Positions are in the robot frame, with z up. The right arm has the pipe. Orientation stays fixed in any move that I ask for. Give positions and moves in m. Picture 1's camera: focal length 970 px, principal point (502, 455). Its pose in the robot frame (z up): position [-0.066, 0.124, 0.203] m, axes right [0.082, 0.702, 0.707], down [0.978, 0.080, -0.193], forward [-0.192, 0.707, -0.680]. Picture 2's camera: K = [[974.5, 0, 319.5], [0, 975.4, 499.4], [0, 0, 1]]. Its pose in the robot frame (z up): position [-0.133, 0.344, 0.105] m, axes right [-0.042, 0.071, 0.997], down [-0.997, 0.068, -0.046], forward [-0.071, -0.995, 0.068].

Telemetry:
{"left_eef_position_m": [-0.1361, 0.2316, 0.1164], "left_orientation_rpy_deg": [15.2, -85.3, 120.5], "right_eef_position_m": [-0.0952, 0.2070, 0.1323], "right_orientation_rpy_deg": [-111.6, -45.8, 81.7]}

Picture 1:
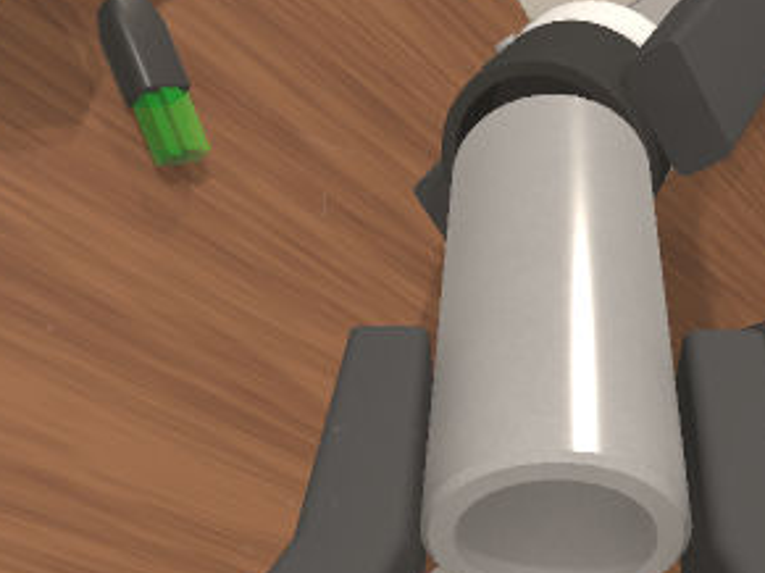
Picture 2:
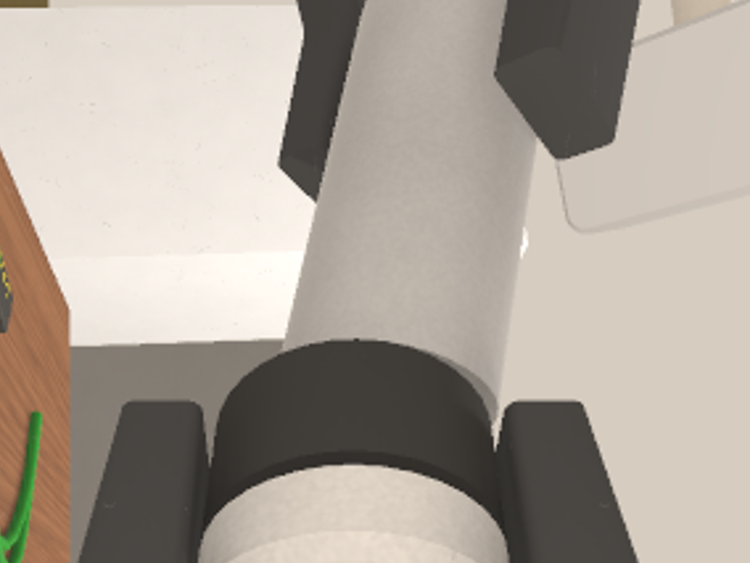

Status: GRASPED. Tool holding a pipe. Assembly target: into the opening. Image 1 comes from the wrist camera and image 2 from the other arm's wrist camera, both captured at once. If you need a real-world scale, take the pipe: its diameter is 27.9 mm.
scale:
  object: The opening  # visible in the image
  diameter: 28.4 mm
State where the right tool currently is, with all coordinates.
[-0.0952, 0.2070, 0.1323]
